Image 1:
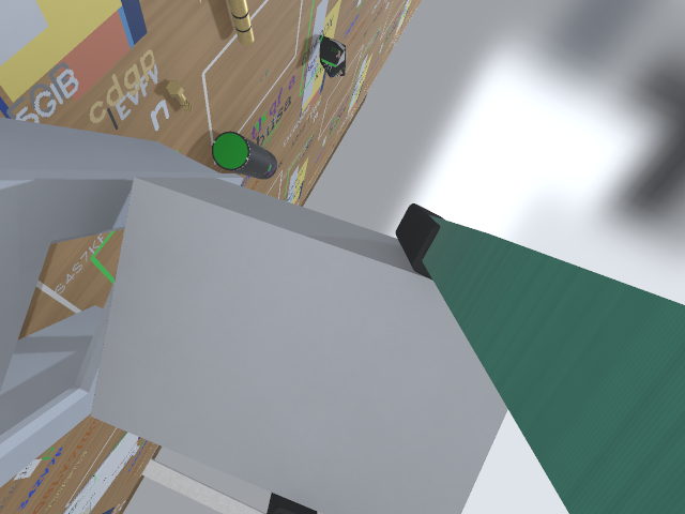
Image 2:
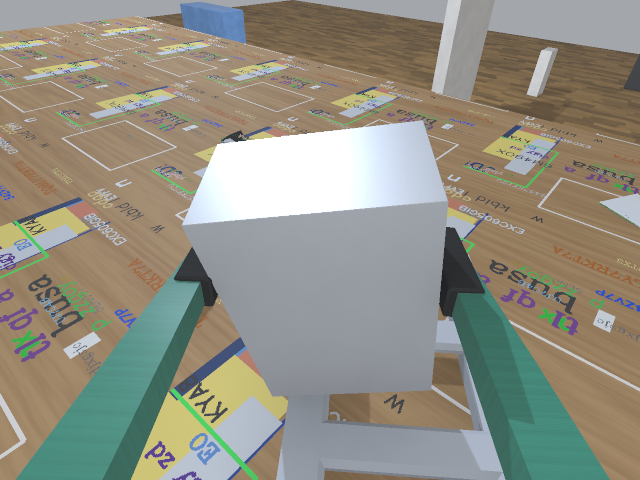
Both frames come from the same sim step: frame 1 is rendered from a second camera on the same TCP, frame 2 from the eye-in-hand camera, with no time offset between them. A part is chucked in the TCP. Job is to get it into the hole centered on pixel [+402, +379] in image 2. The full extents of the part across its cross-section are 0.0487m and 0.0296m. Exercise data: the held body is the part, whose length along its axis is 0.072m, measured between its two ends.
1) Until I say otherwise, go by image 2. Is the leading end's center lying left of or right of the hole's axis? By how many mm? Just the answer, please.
Left, 19 mm

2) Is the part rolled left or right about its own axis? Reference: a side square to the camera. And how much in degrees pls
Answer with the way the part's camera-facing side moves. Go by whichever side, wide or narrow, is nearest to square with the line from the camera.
Left, 9.1°

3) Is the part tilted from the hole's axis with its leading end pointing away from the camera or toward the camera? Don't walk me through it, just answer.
Away

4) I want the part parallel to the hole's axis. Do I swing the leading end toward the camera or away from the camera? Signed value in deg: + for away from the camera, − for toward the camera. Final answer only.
-7.8

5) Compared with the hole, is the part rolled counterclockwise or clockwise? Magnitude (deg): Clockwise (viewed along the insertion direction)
Counterclockwise, 1.8°

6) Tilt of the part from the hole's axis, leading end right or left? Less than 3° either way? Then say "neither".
Right

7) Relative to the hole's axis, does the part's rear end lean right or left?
Left
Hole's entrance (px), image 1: (74, 334)
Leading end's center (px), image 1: (159, 285)
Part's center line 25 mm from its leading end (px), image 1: (264, 324)
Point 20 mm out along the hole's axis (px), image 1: (155, 374)
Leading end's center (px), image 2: (349, 350)
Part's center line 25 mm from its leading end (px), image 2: (340, 305)
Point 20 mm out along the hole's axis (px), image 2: (411, 344)
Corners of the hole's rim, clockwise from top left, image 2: (333, 339), (464, 348), (485, 428), (328, 417)
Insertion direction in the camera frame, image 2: [-0.03, 0.78, 0.62]
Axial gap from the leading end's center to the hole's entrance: 13 mm
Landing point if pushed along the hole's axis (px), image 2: (347, 373)
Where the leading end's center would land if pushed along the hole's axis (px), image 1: (105, 259)

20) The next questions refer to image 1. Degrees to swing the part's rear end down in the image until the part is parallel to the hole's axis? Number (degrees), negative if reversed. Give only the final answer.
+4.6

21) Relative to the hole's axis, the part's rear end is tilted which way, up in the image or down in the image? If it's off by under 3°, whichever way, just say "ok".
Up

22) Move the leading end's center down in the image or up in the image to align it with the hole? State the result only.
Down

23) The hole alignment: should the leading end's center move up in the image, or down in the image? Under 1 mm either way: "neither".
Down

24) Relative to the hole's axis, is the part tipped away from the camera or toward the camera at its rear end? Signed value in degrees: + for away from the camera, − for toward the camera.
-10.1

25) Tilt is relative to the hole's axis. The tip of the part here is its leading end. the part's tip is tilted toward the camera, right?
no

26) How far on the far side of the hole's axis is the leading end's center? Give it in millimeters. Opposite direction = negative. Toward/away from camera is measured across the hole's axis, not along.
-9

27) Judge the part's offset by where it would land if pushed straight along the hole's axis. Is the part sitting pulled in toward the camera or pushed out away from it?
Pulled in toward the camera, 9 mm.
